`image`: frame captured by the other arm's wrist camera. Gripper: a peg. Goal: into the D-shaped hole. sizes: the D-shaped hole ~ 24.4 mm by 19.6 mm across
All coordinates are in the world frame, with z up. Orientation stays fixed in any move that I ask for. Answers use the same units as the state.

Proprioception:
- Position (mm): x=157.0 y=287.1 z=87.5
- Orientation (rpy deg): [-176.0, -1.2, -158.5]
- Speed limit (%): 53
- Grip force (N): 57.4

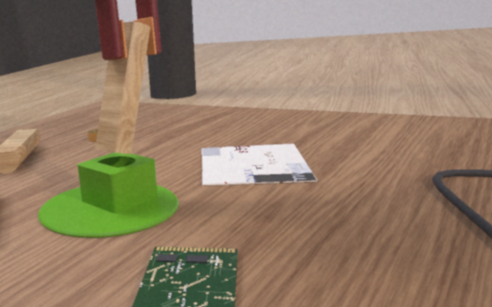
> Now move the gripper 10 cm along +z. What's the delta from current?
x=0.0 y=0.0 z=100.0
